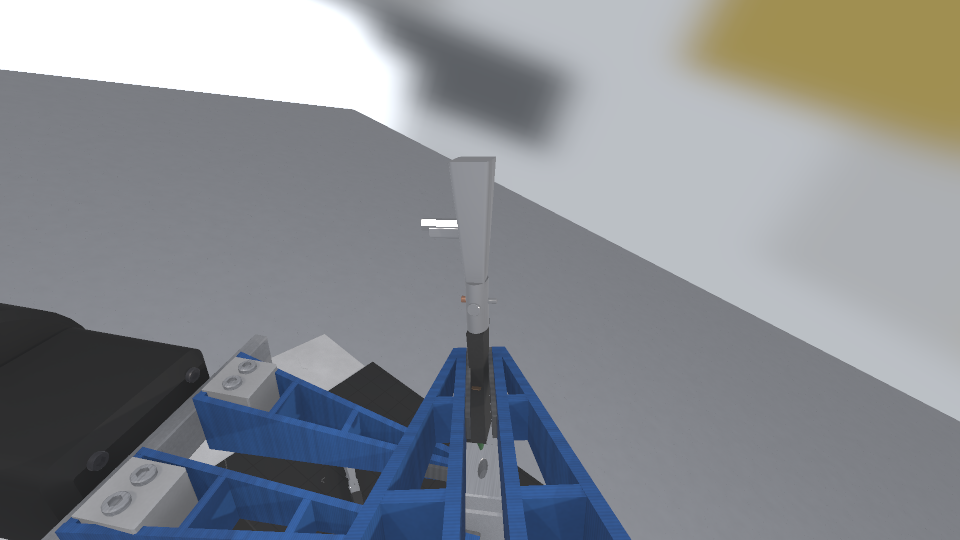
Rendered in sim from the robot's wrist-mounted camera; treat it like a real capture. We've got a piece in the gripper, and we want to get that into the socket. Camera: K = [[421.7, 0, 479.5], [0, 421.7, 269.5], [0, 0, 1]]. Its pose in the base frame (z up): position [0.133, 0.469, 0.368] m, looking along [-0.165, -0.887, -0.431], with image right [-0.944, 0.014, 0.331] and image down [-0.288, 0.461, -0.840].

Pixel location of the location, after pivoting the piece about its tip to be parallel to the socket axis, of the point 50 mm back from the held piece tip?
(469, 282)
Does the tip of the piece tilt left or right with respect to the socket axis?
left
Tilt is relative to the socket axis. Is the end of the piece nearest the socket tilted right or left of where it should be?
left
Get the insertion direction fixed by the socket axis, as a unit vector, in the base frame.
[-0.38, 0.00, -0.93]
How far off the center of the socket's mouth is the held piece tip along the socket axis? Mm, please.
8.7 mm
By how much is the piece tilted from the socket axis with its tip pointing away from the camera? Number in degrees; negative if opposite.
-7
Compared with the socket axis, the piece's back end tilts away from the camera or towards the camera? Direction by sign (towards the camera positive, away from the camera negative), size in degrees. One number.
-7
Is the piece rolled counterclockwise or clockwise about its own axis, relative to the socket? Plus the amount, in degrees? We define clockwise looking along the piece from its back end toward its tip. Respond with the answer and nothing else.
clockwise, 2°
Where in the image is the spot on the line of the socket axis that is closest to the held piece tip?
(481, 446)
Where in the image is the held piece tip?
(481, 446)
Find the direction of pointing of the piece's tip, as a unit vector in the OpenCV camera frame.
[0.02, 0.94, 0.35]
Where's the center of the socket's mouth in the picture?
(482, 468)
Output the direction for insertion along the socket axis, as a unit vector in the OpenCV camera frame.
[0.05, 0.89, 0.46]
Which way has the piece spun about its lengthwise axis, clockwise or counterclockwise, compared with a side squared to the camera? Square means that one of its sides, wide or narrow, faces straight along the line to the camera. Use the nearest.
clockwise
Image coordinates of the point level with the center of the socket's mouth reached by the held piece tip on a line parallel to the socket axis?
(483, 468)
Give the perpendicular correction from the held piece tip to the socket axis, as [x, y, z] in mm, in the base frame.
[0.1, 0.0, -0.1]
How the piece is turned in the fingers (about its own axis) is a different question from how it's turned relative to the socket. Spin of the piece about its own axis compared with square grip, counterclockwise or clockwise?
clockwise
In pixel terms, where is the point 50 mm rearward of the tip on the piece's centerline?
(476, 270)
